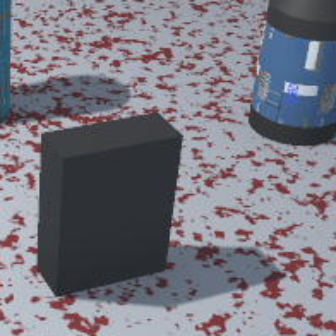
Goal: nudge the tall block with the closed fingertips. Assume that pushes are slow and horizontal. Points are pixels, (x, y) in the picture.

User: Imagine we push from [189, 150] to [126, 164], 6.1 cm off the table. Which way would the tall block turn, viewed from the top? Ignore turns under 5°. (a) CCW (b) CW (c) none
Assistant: a
